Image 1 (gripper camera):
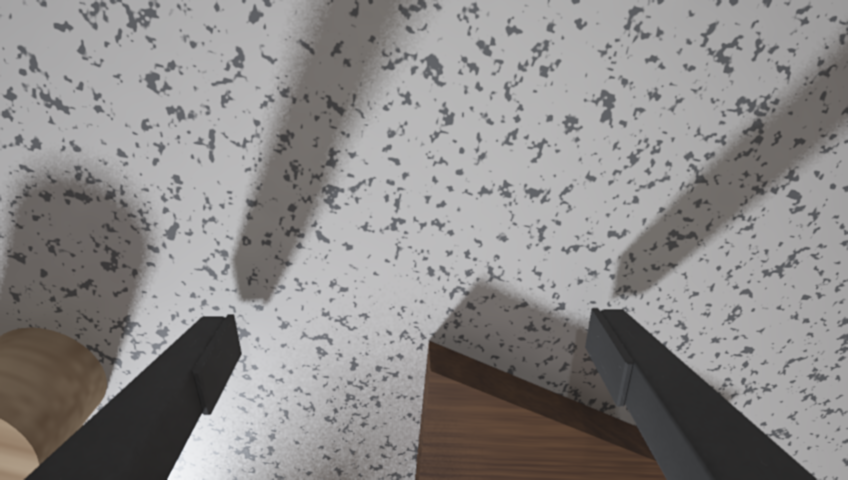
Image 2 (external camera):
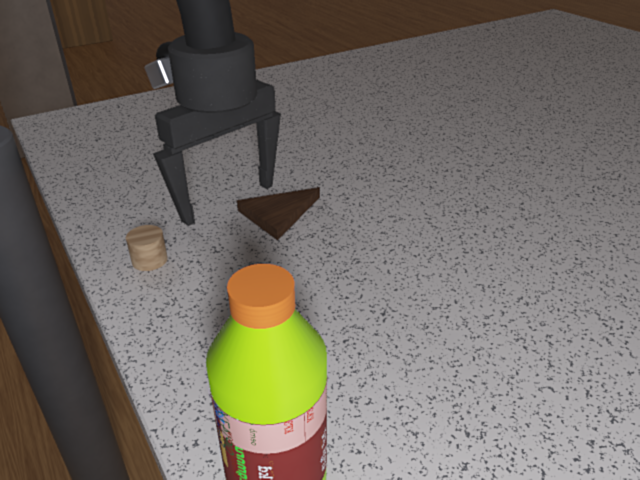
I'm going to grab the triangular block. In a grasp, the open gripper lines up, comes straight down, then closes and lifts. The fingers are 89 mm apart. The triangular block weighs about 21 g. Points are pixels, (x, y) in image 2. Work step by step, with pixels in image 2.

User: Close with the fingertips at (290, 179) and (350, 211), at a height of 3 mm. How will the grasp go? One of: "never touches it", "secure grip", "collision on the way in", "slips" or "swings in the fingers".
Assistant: Way in: clear.
The fingers overlap it by 10 mm from their tips.
Width at the pads: 4 mm
Once gripped, the pads press on it about 25° from head-on.
Weight: about 21 g
Center of mass: (278, 210), 50 mm horizontally from the middle of where it's gripped
The pads can hold that.
Answer: secure grip
